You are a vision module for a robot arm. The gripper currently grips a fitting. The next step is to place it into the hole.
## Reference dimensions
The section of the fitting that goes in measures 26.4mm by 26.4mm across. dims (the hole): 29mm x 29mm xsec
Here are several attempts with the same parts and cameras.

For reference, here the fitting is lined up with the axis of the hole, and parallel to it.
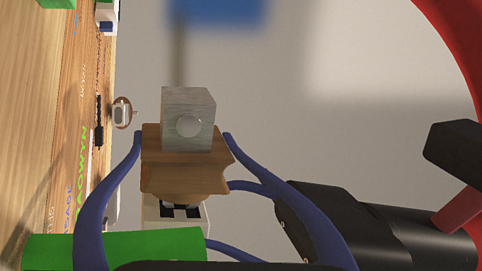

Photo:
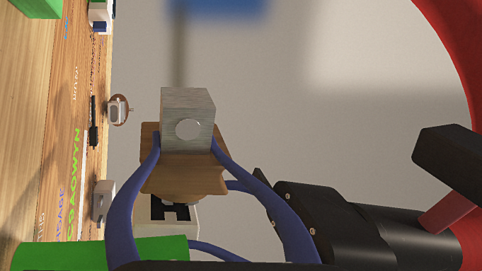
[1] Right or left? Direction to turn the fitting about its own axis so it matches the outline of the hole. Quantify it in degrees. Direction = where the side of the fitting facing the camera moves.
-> 0.0°

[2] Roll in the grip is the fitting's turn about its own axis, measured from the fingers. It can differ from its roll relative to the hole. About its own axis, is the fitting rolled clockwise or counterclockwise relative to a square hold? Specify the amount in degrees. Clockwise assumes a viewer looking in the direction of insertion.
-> 0.0°

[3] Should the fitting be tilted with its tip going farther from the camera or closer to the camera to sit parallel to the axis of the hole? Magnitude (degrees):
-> closer, 2.1°

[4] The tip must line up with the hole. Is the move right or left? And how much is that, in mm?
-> left, 5.7 mm
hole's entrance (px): (169, 204)
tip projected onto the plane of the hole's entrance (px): (177, 202)

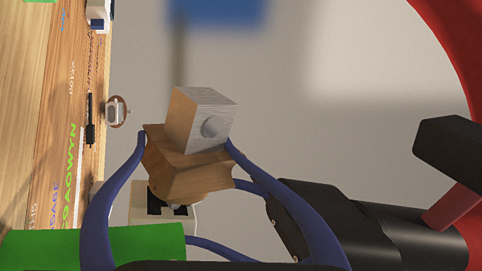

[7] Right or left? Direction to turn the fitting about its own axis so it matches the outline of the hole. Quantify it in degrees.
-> left, 23.7°

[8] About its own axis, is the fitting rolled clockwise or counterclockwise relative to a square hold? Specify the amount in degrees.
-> counterclockwise, 23.8°

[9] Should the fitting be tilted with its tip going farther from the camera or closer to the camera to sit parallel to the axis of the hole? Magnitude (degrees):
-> farther, 2.0°

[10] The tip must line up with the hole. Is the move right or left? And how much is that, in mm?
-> left, 7.2 mm
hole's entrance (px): (166, 199)
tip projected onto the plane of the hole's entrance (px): (175, 200)

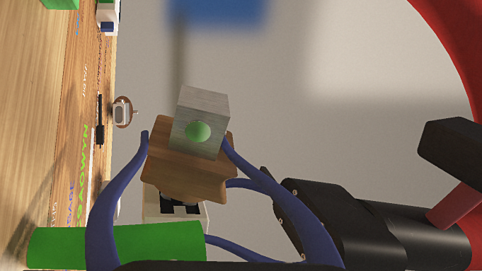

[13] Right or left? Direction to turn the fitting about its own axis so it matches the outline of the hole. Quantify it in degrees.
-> right, 11.9°

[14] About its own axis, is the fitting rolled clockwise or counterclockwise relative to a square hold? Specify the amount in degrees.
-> clockwise, 12.3°

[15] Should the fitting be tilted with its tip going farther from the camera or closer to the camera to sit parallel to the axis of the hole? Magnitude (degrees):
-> closer, 5.8°

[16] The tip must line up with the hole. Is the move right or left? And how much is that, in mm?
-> right, 0.4 mm
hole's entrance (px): (178, 198)
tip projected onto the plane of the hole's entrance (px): (177, 196)

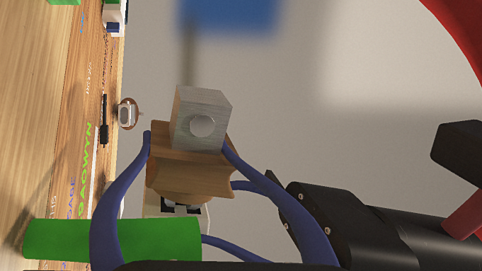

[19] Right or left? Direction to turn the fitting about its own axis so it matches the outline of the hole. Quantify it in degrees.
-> left, 1.2°

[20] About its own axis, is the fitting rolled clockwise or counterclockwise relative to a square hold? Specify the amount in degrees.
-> clockwise, 1.2°

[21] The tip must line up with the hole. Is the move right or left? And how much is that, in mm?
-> left, 0.2 mm
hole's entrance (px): (179, 198)
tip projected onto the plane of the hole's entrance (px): (179, 201)

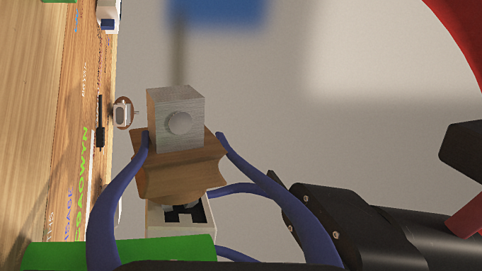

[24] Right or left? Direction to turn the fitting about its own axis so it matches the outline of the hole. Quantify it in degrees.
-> left, 10.8°

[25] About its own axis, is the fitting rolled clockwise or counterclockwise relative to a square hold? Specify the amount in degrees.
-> counterclockwise, 10.7°

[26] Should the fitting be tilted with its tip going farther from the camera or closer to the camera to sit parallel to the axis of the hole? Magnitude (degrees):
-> farther, 2.3°

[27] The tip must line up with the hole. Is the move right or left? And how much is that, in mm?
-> right, 6.5 mm
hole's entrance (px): (183, 206)
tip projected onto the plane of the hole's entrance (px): (174, 201)

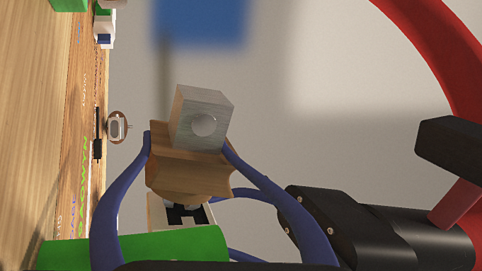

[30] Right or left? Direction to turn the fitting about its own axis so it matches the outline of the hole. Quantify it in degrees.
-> right, 1.3°

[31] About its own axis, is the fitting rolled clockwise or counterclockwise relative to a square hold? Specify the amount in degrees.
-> counterclockwise, 1.6°

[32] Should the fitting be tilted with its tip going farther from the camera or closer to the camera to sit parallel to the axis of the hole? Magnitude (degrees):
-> closer, 1.0°

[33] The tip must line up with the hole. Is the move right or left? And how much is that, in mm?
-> right, 6.4 mm
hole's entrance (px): (185, 209)
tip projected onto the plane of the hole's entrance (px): (176, 207)

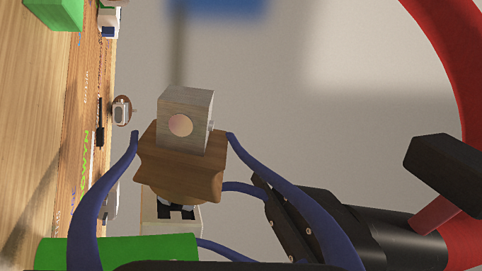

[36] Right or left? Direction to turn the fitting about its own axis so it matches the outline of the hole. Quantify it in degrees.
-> right, 19.2°

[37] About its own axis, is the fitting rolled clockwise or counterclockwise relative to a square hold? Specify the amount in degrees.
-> clockwise, 19.2°

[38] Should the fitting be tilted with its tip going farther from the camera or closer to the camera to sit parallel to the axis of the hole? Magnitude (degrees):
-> farther, 2.3°

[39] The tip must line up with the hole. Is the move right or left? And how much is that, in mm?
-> left, 2.8 mm
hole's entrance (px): (174, 204)
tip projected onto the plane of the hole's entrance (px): (177, 214)
